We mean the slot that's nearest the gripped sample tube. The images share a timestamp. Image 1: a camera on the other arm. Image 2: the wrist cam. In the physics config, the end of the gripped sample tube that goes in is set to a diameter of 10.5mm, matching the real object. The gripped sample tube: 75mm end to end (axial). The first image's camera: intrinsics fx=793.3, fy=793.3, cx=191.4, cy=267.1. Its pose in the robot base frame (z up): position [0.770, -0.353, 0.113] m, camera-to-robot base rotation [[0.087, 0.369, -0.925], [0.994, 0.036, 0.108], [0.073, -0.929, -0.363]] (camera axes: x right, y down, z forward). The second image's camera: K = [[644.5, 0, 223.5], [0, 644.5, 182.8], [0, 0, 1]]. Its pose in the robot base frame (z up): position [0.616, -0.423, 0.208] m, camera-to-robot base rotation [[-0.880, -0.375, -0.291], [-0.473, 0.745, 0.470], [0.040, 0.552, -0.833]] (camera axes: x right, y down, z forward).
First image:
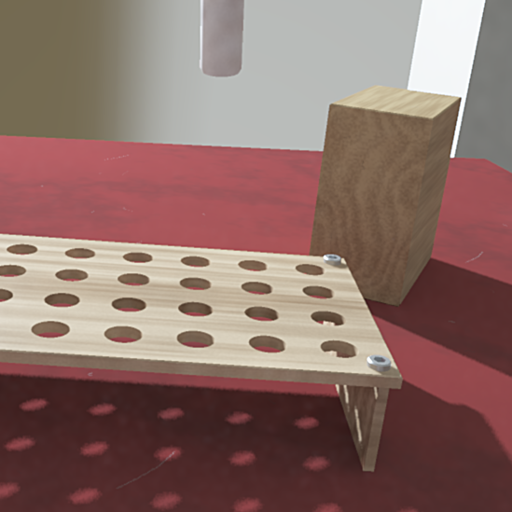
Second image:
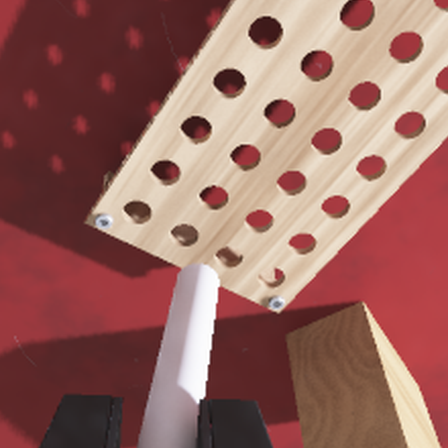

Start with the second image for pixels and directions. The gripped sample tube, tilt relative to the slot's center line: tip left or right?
right
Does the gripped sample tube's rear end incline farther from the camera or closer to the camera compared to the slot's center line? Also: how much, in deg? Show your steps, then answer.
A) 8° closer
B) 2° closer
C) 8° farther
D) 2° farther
If it were straight, the gripped sample tube would be seen about 42° from end-on
It's seen about 34° from end-on
Its rear end leans 42 - 34 = 8° closer to the camera, so its tip points farther from the camera
Answer: A
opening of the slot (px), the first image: (195, 339)
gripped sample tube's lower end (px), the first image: (220, 71)
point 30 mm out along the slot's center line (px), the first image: (203, 241)
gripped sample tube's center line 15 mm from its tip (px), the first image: (222, 10)
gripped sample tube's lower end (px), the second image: (198, 279)
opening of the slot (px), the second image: (196, 130)
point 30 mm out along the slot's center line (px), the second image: (196, 177)
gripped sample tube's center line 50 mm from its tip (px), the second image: (169, 433)
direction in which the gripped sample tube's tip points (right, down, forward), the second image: [0.07, -0.42, 0.90]
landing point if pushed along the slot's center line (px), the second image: (196, 132)
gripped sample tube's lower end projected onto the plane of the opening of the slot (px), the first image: (198, 338)
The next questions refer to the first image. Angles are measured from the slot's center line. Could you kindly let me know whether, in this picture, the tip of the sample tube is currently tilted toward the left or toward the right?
The tip is tilted toward the right.
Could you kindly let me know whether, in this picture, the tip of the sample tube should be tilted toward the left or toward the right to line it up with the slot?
The tip should be tilted toward the left.
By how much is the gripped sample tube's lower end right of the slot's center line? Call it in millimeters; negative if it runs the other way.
0.7
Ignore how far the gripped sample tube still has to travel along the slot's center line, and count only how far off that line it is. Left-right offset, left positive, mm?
-0.7 mm
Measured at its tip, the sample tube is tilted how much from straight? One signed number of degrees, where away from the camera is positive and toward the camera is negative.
+10°
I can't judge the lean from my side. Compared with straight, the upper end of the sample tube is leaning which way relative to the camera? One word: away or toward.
toward
